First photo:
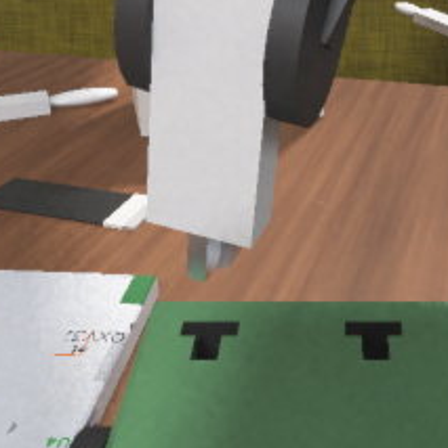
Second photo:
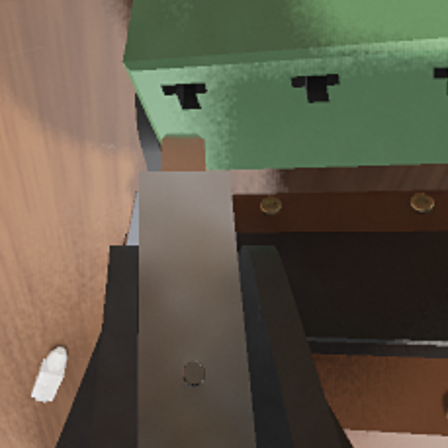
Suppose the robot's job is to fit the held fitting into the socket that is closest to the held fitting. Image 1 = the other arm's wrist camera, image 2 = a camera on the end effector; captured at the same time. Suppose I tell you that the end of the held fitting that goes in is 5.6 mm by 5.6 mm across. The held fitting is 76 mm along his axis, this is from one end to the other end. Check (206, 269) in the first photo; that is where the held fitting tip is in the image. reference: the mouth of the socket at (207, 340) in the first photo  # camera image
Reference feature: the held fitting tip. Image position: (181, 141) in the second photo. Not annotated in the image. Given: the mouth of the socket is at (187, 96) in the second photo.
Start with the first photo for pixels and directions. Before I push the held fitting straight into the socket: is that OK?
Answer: No. Tilt the held fitting's back end 7° left, pivoting on its tip. Roll it 15° counterclockwise, as seen from its back end. Shift the held fitting 1.3 mm towards the camera. Then push it straight in.
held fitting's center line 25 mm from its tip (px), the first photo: (221, 50)
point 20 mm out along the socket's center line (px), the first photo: (196, 179)
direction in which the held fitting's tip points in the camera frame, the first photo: [-0.12, 0.92, 0.38]
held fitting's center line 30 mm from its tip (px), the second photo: (192, 390)
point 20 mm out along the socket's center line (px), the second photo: (175, 229)
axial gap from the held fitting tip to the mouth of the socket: 8.3 mm
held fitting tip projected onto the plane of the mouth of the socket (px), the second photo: (185, 91)
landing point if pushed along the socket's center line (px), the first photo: (210, 332)
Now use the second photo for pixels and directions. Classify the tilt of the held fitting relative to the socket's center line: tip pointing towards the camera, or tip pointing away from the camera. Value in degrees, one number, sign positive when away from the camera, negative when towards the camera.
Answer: 2
